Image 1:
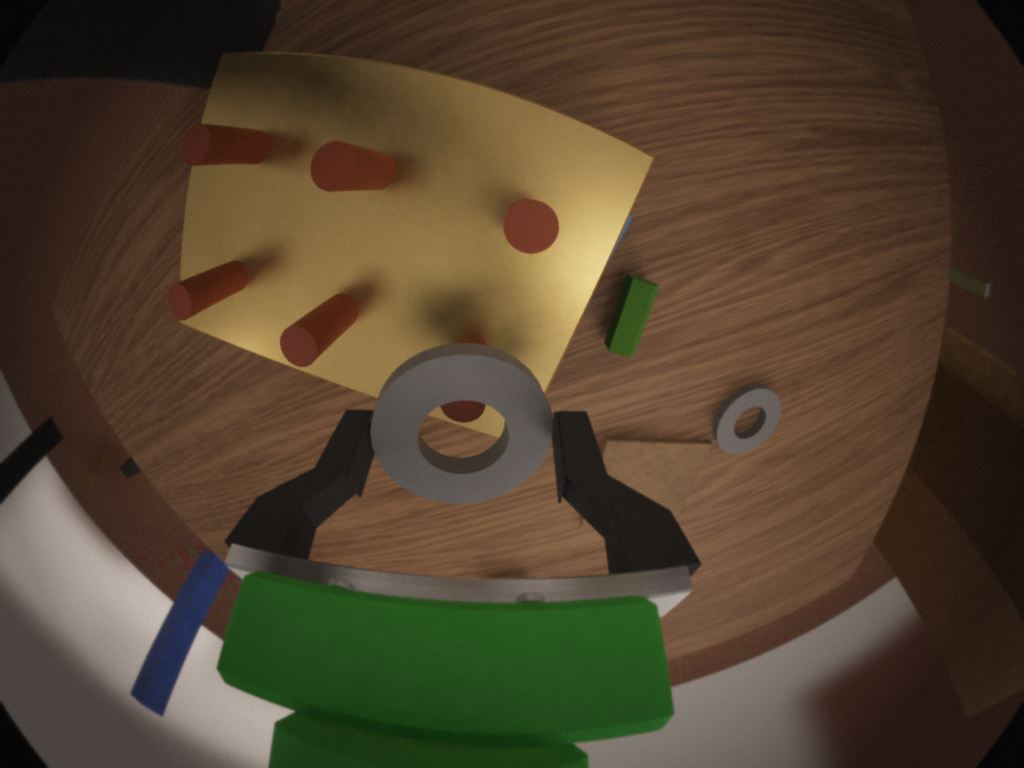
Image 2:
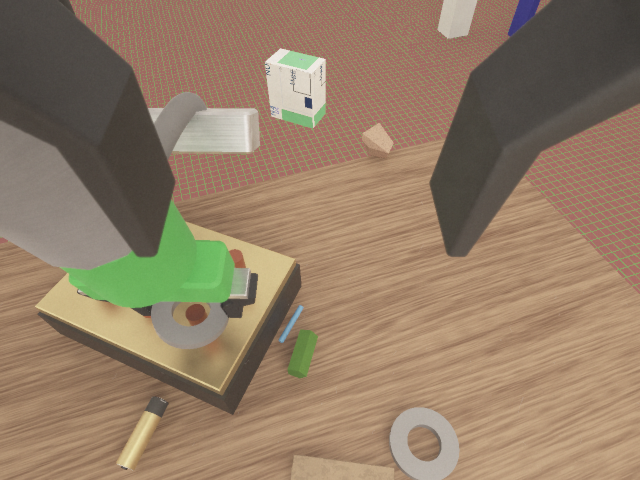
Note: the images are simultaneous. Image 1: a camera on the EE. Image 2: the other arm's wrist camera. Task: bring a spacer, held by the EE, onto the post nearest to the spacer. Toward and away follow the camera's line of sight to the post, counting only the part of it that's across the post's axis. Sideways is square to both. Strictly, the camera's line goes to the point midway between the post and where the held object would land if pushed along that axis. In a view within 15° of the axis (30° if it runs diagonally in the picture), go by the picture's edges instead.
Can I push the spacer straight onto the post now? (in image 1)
No. Swing the spacer's back end 9.7 degrees left, pivoting on its leading end. Then push it straight on.
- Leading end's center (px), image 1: (461, 423)
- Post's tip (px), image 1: (462, 403)
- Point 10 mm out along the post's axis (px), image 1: (458, 422)
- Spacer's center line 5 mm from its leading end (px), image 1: (462, 434)
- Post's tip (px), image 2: (195, 312)
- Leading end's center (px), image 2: (192, 314)
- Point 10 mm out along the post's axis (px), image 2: (191, 305)
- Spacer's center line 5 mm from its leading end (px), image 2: (191, 311)
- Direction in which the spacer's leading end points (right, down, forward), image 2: [-0.16, 0.60, 0.79]
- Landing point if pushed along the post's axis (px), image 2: (193, 317)
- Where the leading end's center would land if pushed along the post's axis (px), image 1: (463, 415)
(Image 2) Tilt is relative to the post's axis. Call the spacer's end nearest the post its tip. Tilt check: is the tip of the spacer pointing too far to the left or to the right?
left
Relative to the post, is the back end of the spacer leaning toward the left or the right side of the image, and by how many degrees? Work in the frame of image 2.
Toward the right side, 7.8 degrees
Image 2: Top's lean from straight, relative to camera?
6.1° toward the camera.
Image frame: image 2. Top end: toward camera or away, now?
toward
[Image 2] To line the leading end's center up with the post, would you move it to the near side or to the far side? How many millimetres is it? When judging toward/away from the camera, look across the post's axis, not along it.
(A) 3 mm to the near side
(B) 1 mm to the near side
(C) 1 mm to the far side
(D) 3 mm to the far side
D
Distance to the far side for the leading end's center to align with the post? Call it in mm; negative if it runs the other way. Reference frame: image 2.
3
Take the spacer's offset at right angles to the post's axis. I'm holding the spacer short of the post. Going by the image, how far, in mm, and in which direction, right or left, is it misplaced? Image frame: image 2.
2 mm, left
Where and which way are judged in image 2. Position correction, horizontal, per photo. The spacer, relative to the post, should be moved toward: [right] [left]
Right
